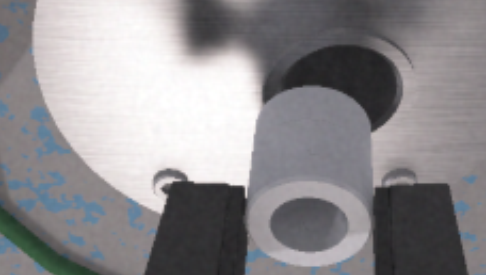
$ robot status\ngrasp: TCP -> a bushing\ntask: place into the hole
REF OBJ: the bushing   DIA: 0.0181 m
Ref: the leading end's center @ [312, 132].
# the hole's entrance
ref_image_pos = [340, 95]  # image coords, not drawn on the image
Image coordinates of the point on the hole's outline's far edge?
[346, 137]
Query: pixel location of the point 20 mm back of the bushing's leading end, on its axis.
[309, 220]
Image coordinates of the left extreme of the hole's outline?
[282, 104]
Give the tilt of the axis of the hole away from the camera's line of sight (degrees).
40°
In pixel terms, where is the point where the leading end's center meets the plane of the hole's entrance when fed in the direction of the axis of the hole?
[310, 116]
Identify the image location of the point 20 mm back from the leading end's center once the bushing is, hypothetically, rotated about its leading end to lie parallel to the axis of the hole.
[327, 224]
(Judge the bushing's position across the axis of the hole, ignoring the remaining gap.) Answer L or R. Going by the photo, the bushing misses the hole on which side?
L
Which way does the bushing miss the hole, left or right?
left
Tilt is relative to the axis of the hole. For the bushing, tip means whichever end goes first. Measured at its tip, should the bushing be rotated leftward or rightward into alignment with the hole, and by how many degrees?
Leftward, 7°
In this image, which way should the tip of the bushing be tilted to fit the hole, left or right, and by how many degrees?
Left, 7 degrees
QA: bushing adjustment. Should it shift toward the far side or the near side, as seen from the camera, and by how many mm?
Near side, 3 mm
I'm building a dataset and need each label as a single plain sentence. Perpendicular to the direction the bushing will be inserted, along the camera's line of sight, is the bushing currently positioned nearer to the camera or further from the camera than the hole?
It is positioned further from the camera.
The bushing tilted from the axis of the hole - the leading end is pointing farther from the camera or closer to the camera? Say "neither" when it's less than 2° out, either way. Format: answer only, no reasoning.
Farther
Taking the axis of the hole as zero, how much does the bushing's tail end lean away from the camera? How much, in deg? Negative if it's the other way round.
-4
